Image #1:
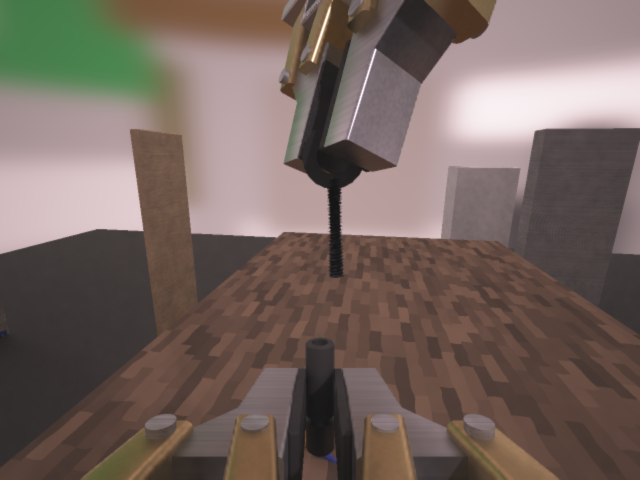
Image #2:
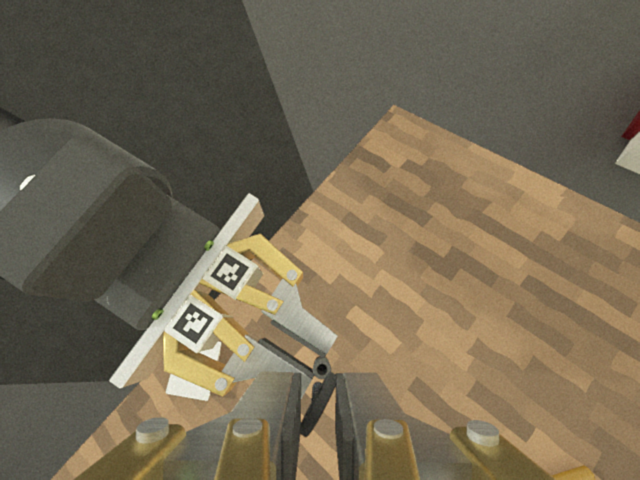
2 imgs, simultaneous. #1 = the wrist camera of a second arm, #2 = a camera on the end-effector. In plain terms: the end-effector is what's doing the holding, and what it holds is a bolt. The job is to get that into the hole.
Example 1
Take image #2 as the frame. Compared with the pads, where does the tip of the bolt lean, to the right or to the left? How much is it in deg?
0°

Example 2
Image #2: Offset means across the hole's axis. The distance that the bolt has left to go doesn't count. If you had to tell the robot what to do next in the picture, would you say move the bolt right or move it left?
I'd say move it right.

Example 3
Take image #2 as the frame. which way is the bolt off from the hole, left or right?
left

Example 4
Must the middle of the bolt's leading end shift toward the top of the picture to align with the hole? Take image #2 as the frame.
yes

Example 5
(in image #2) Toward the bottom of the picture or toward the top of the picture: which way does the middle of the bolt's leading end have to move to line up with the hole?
up

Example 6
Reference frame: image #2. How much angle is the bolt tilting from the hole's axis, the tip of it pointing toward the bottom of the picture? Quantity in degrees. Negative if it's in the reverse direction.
+1

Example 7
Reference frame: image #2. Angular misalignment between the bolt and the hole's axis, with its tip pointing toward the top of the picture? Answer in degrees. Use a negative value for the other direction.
-1

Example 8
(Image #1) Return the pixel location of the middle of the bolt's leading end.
(336, 276)

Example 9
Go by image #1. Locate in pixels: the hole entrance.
(319, 342)

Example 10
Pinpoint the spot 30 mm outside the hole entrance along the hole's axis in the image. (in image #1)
(319, 225)

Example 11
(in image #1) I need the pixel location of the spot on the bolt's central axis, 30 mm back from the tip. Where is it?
(333, 158)

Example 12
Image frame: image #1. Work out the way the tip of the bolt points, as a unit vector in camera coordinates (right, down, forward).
[0.03, 1.00, 0.06]

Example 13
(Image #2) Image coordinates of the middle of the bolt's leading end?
(318, 387)

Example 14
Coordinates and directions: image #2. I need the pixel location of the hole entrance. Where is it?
(322, 369)

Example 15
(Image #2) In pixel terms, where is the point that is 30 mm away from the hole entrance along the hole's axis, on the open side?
(323, 379)

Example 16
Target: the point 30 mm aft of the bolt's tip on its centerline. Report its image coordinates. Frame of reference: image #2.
(318, 402)

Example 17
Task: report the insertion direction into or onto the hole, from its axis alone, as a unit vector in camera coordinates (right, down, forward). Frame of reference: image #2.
[0.00, 0.29, 0.96]

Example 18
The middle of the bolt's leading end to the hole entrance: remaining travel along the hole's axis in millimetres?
16.8 mm

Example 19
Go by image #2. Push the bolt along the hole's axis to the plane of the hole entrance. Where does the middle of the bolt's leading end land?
(318, 380)

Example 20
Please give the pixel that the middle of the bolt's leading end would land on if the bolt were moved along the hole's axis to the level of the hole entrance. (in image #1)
(336, 341)
